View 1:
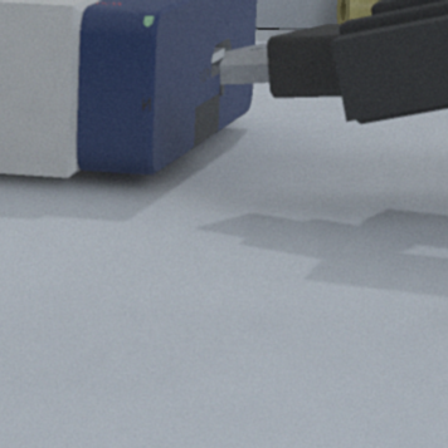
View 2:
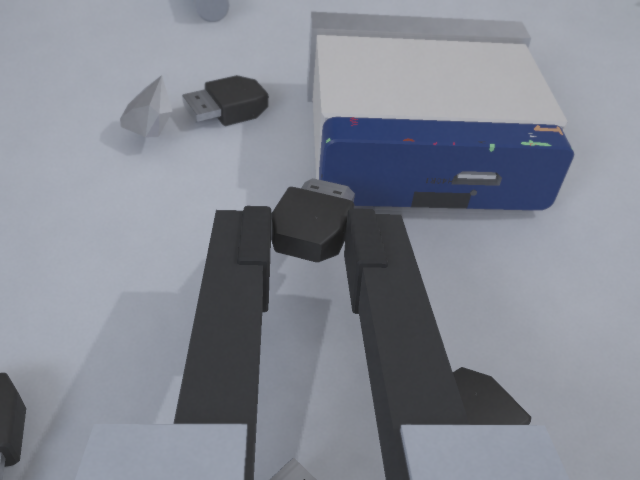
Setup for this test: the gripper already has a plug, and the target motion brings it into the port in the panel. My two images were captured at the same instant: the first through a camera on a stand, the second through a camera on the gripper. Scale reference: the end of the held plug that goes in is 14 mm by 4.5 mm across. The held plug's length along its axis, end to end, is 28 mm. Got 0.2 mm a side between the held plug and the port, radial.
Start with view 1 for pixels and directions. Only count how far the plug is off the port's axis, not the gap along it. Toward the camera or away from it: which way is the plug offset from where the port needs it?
Toward
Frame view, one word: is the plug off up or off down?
down
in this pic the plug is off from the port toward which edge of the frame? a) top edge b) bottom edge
b
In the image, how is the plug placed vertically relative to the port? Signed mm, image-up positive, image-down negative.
-0.8 mm
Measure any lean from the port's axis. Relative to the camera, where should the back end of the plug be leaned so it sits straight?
Away from the camera
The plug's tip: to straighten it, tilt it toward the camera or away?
Toward, by 19.8°.
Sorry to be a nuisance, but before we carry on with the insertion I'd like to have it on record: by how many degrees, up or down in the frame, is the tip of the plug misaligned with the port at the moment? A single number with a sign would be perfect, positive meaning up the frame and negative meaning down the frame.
-4.4°
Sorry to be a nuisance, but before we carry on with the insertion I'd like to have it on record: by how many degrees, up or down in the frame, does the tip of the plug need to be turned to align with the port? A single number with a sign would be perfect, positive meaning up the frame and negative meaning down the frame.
+4.4°
